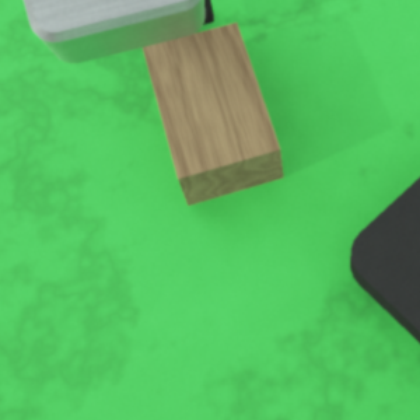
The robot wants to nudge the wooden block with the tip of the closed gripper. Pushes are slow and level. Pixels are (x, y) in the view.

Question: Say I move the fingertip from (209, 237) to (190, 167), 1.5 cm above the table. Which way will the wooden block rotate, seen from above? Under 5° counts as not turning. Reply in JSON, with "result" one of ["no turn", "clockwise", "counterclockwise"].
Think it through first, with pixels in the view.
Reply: In the view, it goes mostly up.
The center of mass is at (212, 112). Projected to the push's height, it's at (210, 103).
The push's line passes left of the center of mass.
Pushing up, left of the center of mass, turns it clockwise.
Answer: {"result": "clockwise"}
